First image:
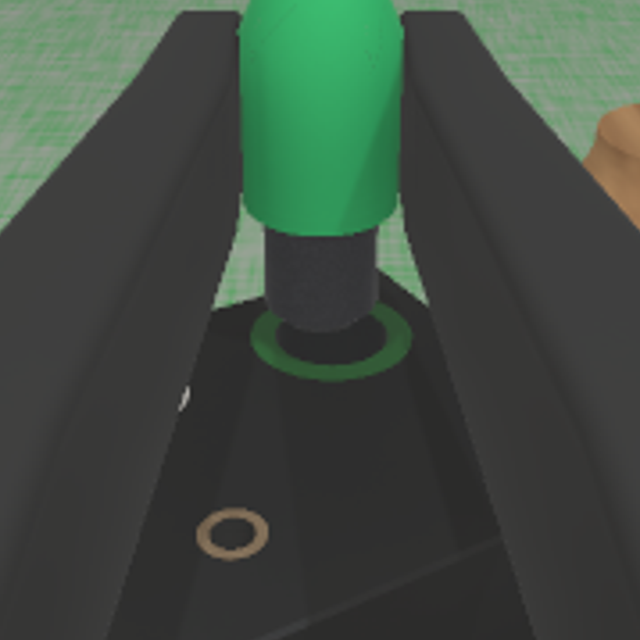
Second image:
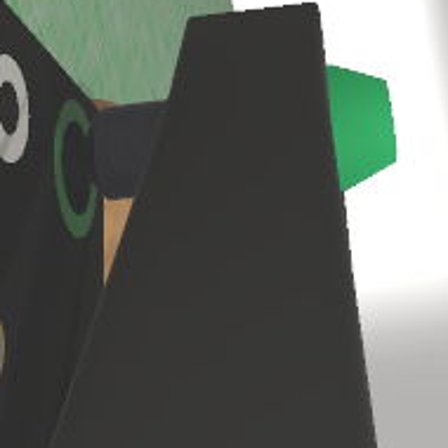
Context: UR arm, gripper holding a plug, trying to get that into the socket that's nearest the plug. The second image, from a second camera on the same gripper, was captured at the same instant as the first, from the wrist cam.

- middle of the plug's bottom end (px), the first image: [320, 310]
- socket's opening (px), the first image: [331, 334]
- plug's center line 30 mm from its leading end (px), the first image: [320, 56]
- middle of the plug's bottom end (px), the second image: [95, 154]
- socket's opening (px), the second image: [76, 167]
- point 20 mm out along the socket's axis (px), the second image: [223, 144]
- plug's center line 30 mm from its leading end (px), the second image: [316, 128]
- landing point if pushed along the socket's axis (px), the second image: [75, 157]
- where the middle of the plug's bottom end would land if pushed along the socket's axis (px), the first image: [320, 331]
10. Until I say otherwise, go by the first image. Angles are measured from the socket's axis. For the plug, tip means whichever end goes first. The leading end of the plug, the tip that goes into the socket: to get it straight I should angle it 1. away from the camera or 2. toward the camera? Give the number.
2
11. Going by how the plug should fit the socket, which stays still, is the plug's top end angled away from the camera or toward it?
The top end is angled 3 degrees toward the camera.
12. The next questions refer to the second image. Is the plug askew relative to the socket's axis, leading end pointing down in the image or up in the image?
up
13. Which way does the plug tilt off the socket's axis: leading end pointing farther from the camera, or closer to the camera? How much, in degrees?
farther, 2°
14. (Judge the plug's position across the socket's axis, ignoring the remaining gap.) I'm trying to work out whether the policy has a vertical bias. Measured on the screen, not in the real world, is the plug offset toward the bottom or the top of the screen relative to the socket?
Top
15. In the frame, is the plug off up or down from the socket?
up
